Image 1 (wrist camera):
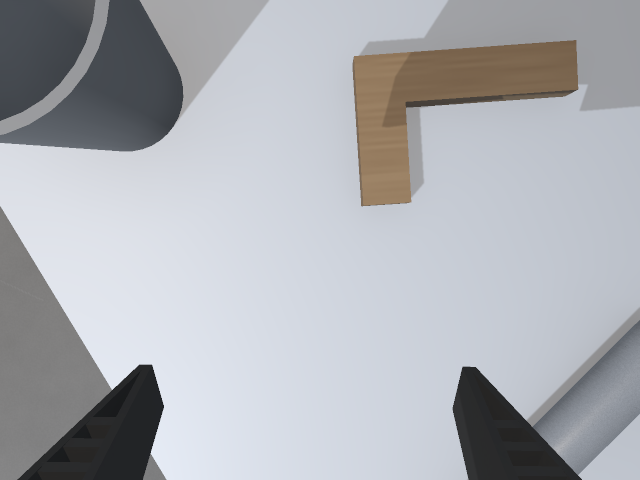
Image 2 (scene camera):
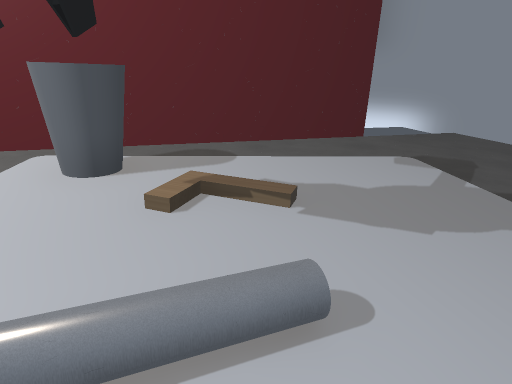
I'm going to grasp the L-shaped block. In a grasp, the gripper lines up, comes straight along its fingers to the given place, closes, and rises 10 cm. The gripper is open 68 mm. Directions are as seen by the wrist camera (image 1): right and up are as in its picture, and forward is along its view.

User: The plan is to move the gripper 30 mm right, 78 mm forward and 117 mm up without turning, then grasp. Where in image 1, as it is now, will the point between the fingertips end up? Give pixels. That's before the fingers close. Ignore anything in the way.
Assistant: (388, 29)

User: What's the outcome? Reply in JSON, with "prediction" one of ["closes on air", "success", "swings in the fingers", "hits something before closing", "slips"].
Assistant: {"prediction": "closes on air"}

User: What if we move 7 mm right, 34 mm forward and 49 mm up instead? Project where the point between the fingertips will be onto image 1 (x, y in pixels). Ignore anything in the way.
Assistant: (332, 189)

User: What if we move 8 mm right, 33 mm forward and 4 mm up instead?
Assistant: (335, 339)
